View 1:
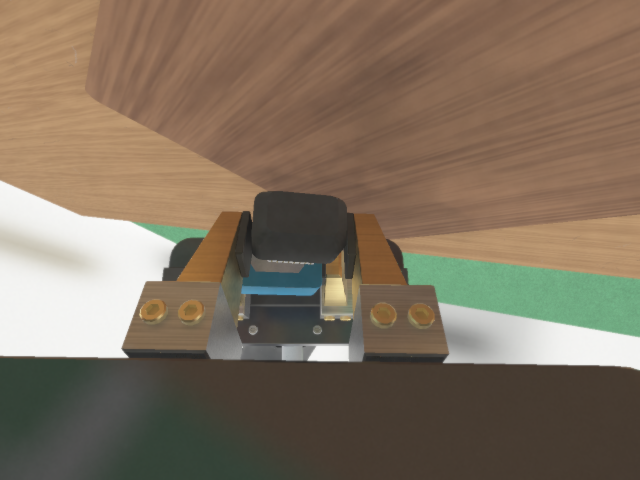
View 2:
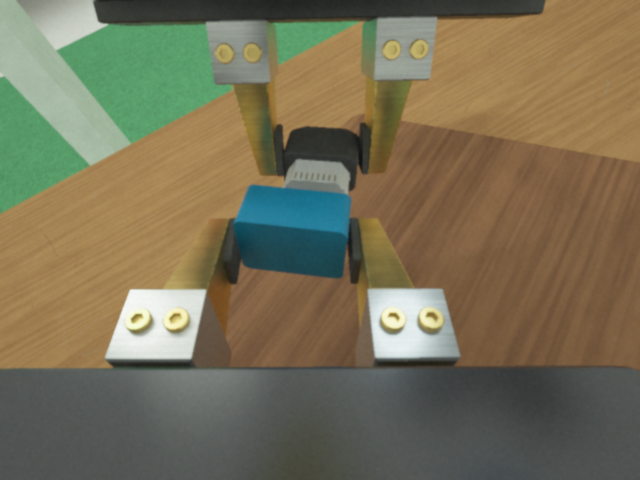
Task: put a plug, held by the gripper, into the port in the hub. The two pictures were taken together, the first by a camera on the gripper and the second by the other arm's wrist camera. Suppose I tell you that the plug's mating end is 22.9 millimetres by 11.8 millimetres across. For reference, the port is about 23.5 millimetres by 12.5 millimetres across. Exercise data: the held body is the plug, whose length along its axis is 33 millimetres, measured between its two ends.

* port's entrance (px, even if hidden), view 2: (297,215)
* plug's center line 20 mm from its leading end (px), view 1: (298,228)
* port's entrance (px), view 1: (277,256)
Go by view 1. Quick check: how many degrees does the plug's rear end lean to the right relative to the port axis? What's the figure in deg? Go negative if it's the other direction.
0
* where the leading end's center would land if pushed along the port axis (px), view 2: (309,217)
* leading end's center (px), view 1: (291,247)
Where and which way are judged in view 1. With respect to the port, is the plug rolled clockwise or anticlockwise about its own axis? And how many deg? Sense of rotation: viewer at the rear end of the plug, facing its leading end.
clockwise, 1°
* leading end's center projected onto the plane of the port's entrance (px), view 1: (288,256)
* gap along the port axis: 12 mm
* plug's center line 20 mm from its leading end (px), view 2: (322,159)
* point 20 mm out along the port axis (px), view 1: (281,240)
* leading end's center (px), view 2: (314,193)
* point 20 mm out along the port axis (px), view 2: (306,177)
